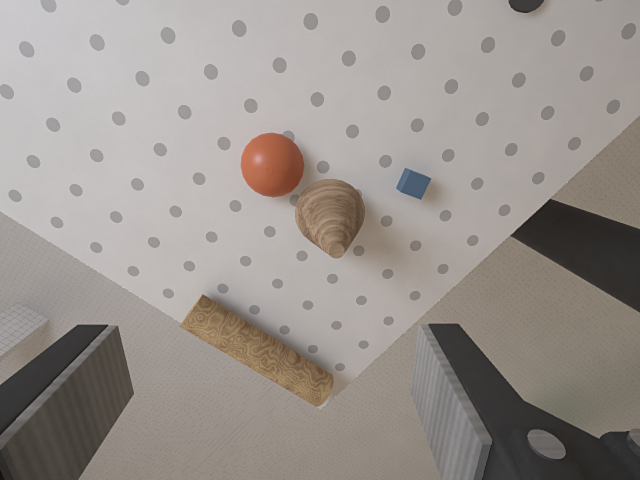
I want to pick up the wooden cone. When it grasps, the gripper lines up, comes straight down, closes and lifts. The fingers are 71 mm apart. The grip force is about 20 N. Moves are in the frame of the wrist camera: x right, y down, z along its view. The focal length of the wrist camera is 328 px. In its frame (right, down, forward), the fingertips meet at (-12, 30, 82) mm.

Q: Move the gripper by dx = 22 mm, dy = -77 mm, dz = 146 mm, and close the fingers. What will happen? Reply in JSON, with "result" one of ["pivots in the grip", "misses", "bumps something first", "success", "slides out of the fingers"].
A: {"result": "misses"}

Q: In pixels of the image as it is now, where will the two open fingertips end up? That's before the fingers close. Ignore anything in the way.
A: (282, 171) and (384, 172)
